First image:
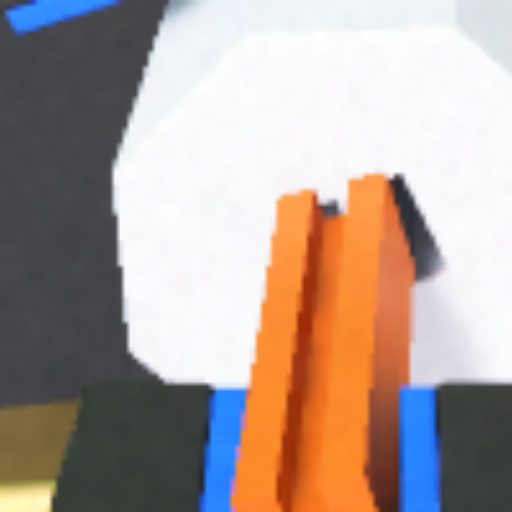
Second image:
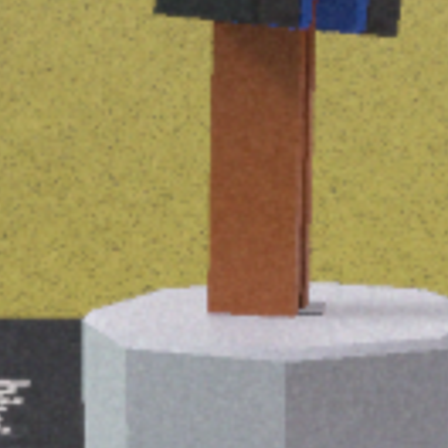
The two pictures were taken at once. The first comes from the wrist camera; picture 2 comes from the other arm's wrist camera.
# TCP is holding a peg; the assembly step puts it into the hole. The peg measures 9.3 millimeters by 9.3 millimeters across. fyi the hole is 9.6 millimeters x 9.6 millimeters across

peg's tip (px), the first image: x=346, y=230
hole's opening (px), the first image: x=373, y=243
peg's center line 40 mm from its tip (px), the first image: x=320, y=495
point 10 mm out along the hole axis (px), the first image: x=369, y=297
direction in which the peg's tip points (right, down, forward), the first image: [0.04, -0.41, 0.91]
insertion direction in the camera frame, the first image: [0.04, -0.39, 0.92]
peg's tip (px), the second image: x=259, y=308
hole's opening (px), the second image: x=279, y=308
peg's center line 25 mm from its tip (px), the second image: x=264, y=74
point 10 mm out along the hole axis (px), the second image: x=278, y=216
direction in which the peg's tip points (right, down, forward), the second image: [-0.03, 0.99, 0.13]
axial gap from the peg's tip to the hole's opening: 0.2 mm
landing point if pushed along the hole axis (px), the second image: x=259, y=310
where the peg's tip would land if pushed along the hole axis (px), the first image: x=346, y=229
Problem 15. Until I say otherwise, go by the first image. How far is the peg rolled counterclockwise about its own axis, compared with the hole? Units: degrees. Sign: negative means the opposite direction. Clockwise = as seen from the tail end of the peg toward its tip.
-9.6
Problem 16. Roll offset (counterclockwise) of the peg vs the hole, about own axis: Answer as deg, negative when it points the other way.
-9.6
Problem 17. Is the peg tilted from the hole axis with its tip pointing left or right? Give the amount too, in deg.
left, 0.4°
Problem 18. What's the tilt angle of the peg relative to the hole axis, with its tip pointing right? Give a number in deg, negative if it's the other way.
-0.4
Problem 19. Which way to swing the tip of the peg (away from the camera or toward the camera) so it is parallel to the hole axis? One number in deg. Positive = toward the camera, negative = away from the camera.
-1.4
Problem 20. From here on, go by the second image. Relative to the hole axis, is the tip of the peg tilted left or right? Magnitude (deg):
left, 1.4°
